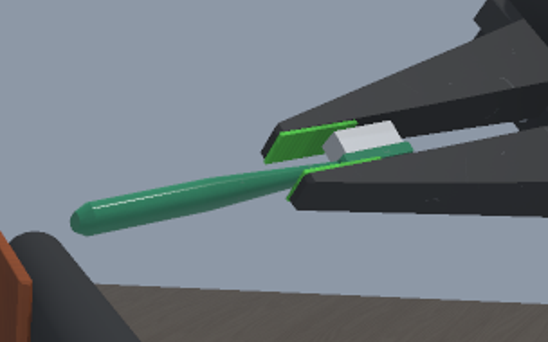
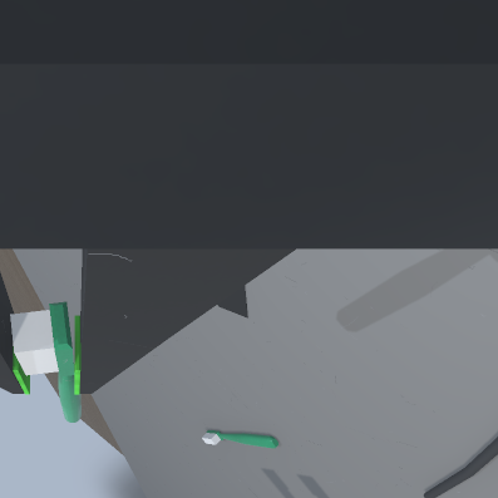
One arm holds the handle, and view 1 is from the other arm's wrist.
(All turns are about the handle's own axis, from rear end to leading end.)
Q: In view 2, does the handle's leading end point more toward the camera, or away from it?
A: Away
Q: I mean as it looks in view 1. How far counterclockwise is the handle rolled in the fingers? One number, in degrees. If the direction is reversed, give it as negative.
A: -7
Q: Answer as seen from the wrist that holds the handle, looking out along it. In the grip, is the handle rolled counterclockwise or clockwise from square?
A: Counterclockwise
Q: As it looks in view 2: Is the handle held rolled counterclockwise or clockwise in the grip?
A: Counterclockwise
